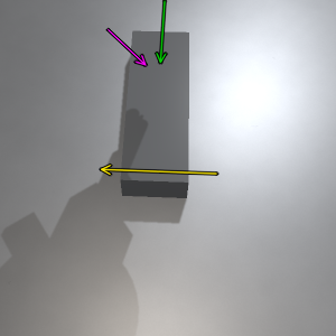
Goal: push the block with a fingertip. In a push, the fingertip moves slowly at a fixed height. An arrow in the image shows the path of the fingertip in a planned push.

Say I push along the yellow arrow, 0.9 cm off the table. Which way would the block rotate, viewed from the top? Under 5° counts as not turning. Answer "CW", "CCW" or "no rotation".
CW
